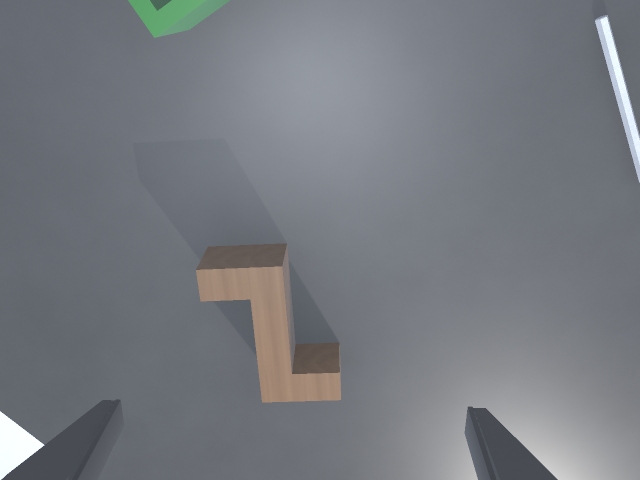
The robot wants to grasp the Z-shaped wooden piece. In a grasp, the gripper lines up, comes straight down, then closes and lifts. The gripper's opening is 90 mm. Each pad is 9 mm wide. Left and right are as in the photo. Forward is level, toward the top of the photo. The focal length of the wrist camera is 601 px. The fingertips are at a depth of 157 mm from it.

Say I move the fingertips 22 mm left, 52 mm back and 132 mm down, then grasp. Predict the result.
It's held firmly, and lifts cleanly.

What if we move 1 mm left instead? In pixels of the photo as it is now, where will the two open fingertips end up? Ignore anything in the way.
(117, 412) and (460, 419)

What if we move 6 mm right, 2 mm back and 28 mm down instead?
(172, 358) and (466, 363)

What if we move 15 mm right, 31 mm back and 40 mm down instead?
(216, 411) and (478, 417)

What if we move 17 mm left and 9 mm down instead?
(74, 391) and (398, 397)

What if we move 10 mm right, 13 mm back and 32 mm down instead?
(190, 382) and (473, 387)

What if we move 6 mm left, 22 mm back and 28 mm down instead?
(142, 411) and (423, 417)

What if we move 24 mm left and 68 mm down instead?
(118, 292) and (362, 296)
